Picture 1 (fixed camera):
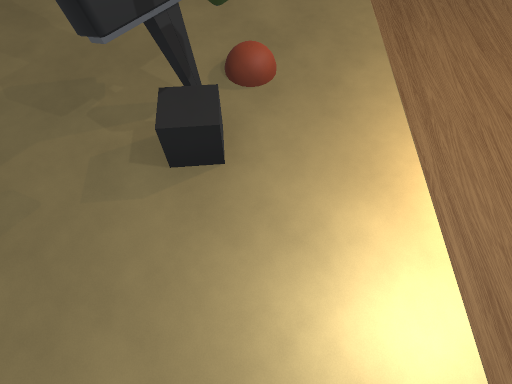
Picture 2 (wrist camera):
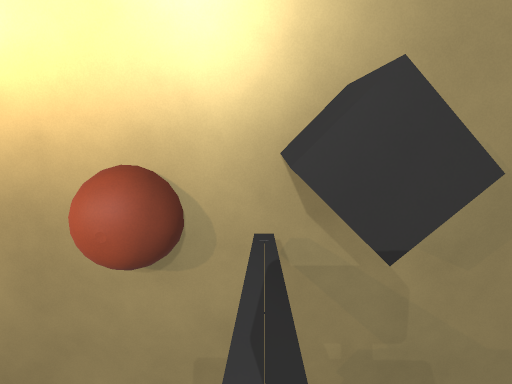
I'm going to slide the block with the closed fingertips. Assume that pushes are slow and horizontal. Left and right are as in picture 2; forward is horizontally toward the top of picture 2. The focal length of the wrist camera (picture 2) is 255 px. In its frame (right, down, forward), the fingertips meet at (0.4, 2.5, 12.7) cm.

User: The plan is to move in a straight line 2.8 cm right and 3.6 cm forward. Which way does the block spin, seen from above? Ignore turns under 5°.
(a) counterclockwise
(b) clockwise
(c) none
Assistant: b

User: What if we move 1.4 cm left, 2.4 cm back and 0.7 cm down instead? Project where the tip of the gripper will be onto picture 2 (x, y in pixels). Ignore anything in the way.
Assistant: (238, 276)

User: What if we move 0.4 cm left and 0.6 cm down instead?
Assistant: (256, 236)
